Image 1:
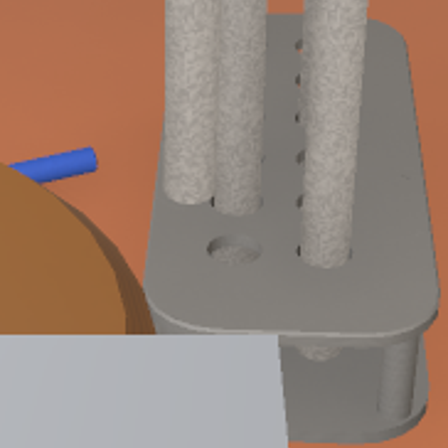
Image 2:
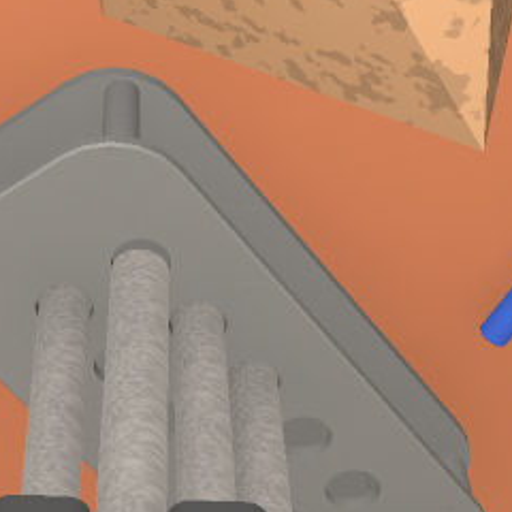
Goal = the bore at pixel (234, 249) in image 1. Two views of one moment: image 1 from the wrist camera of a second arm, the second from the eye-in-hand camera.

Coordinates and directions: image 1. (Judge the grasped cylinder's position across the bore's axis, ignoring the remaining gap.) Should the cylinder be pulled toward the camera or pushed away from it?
pushed
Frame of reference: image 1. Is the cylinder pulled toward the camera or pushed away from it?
pulled
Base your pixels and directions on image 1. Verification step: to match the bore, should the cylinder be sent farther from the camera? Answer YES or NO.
YES
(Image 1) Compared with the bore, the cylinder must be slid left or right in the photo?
Right
